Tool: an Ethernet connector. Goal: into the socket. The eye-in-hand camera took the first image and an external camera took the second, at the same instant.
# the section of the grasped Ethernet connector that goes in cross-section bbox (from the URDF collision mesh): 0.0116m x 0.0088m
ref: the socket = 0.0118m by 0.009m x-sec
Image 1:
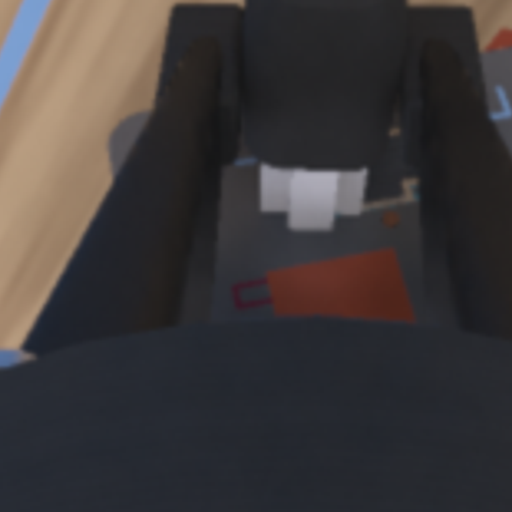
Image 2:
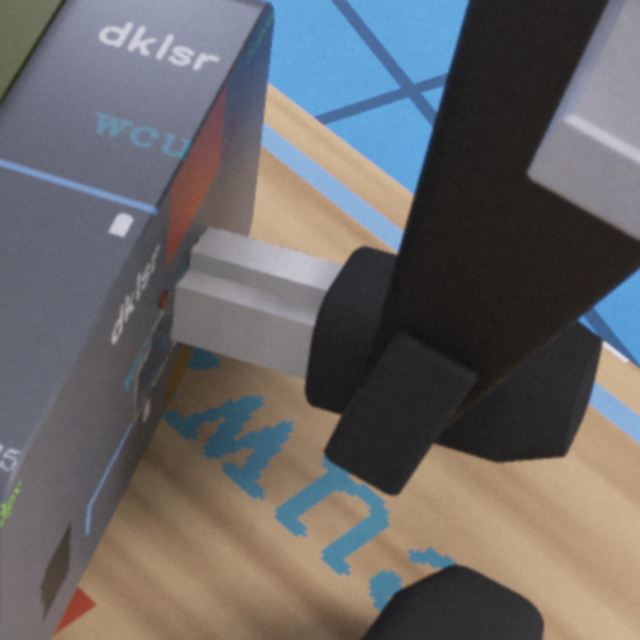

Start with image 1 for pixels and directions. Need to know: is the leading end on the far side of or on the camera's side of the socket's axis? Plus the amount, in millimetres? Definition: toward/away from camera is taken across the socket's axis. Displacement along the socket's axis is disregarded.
camera's side, 4.6 mm

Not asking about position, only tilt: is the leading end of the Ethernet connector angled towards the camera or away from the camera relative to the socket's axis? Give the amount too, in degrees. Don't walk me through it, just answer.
away, 3°

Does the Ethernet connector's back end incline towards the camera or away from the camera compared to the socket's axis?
towards

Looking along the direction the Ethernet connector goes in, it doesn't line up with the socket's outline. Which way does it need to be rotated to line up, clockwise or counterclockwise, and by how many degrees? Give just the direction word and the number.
counterclockwise 13

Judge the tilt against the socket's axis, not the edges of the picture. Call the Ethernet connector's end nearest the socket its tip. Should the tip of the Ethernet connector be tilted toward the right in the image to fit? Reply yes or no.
yes
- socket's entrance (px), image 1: (372, 162)
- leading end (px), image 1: (310, 189)
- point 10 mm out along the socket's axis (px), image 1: (376, 112)
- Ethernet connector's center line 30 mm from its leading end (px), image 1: (323, 36)
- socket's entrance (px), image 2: (157, 354)
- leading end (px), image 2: (193, 282)
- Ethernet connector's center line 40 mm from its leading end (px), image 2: (575, 395)
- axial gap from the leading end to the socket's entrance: 0.6 mm
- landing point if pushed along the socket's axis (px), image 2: (188, 281)
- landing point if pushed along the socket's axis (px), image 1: (310, 191)
